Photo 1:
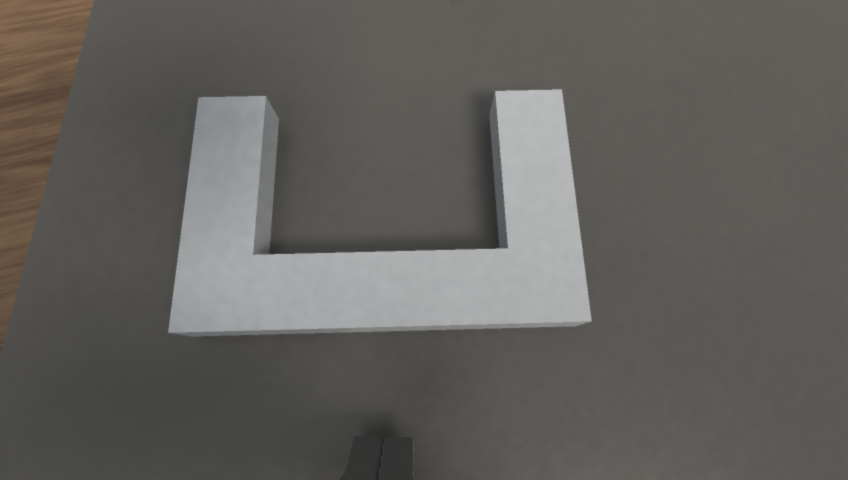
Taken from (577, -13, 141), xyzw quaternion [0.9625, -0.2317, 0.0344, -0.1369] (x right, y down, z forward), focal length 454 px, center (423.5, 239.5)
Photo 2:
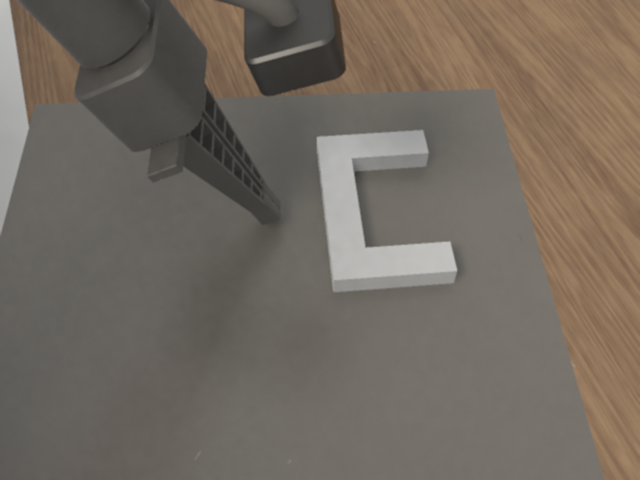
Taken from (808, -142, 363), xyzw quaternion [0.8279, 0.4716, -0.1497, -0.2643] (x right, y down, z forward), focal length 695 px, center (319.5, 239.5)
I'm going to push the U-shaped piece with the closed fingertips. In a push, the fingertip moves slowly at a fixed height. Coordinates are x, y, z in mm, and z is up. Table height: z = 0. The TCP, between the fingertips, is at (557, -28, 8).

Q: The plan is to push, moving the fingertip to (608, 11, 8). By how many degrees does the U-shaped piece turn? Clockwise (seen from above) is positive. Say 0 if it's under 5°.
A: -22

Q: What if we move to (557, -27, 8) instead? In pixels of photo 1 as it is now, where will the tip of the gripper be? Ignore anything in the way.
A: (381, 456)

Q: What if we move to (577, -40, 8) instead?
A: (471, 464)
